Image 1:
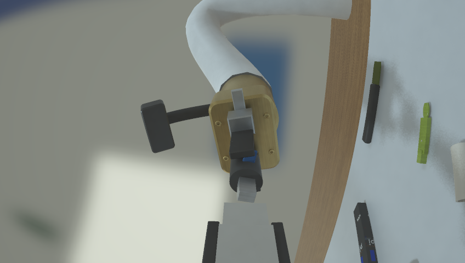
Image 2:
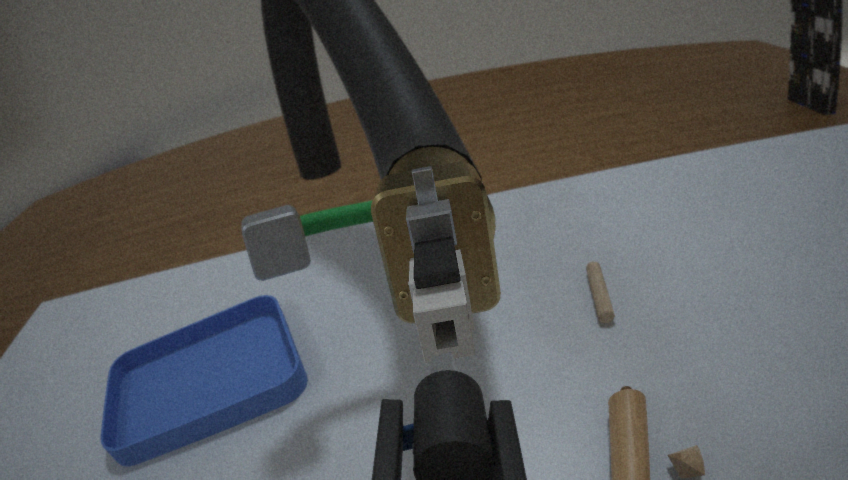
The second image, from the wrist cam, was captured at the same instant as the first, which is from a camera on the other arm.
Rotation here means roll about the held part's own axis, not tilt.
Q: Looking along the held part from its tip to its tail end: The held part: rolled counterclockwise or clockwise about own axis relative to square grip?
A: clockwise
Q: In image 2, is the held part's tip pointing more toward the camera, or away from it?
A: away
